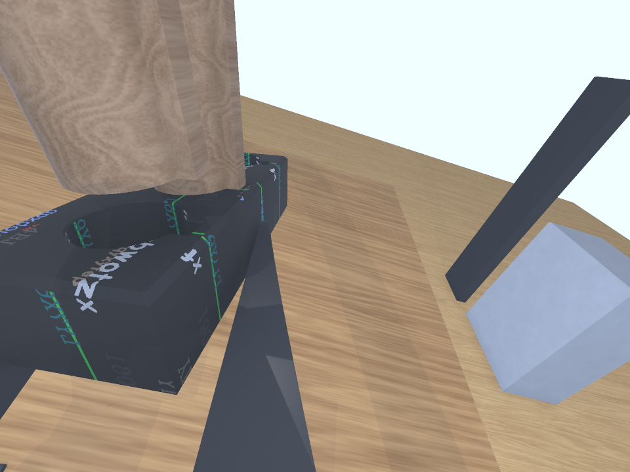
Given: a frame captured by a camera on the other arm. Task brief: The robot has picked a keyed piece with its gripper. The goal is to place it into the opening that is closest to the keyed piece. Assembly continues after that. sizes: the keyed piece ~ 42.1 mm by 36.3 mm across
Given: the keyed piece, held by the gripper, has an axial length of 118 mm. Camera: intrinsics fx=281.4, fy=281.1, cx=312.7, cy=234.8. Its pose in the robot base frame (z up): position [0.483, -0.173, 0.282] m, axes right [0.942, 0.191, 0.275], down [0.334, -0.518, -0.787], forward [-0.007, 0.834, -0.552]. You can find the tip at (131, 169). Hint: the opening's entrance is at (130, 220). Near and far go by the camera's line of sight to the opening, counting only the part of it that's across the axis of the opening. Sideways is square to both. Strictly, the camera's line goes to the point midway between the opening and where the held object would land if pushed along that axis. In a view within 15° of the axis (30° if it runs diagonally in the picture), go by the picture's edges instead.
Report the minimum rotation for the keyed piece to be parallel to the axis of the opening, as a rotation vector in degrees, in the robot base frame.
[-5, 1, -1]
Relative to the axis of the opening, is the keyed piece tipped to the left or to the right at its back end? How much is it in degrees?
left, 4°
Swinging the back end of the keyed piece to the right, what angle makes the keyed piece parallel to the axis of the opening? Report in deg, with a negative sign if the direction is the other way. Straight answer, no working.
4
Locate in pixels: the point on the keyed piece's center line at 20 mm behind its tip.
(107, 100)
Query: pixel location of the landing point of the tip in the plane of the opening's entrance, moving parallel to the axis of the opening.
(145, 222)
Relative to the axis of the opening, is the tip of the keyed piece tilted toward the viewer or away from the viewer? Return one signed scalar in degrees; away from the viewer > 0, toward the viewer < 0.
3
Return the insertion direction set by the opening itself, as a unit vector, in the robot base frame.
[0.24, -0.06, -0.97]
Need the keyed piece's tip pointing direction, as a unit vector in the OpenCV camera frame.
[-0.02, 0.83, 0.56]
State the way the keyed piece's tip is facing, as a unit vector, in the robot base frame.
[0.25, 0.03, -0.97]
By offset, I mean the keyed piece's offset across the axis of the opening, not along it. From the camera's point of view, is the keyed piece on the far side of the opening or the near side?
The near side
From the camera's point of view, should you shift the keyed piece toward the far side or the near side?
The far side
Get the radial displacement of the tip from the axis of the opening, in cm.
0.6 cm
